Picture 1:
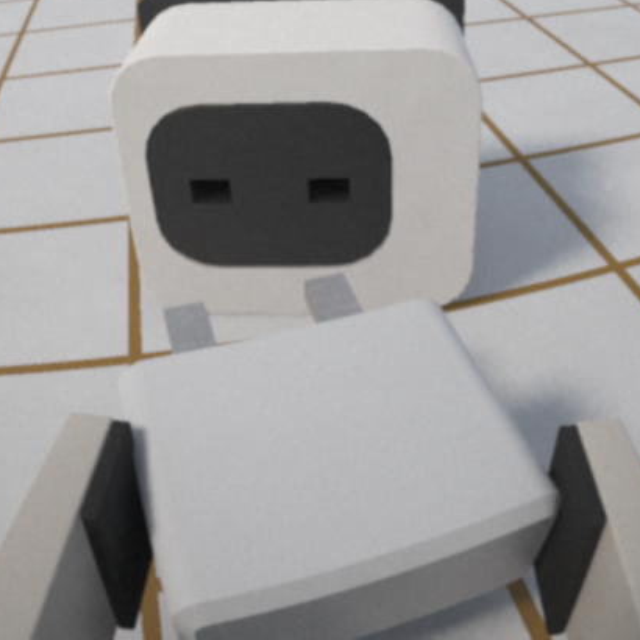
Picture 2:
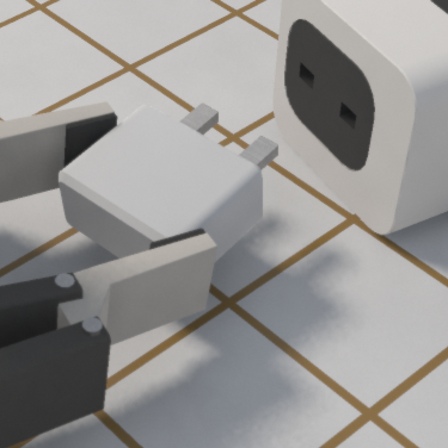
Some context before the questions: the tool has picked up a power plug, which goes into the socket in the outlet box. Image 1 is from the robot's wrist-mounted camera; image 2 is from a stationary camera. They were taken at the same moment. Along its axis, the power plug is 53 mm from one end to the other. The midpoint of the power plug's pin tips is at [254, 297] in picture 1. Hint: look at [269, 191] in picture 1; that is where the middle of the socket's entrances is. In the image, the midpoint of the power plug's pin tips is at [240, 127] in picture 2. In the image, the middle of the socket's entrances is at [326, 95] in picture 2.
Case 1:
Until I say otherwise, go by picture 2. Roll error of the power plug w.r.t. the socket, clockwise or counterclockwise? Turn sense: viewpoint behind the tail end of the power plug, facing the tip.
Clockwise

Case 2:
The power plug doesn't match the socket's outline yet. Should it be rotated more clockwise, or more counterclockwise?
It should be rotated more counterclockwise.

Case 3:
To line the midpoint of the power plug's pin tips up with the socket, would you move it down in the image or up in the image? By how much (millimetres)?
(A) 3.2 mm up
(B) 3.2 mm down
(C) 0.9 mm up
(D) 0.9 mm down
C

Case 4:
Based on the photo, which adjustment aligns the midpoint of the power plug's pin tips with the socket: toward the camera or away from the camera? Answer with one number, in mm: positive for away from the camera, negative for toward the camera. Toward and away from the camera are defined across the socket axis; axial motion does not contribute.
-0.5

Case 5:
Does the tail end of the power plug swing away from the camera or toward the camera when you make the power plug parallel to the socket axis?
Away

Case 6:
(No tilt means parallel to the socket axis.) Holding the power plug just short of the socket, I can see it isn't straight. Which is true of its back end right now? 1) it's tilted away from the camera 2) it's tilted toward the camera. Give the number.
2

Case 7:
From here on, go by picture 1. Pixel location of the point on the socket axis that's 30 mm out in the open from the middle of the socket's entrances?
[251, 295]

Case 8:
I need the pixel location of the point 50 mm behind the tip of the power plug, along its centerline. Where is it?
[372, 586]

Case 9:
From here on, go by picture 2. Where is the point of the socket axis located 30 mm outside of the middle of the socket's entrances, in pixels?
[238, 124]

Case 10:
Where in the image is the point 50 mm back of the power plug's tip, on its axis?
[122, 230]

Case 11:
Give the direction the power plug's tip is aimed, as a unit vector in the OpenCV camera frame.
[0.68, -0.61, 0.41]

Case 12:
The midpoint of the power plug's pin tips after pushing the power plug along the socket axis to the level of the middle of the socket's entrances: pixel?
[326, 98]

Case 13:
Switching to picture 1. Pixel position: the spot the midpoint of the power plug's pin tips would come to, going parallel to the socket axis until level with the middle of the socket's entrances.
[271, 195]

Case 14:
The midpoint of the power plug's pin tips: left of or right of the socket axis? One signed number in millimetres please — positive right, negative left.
0.5
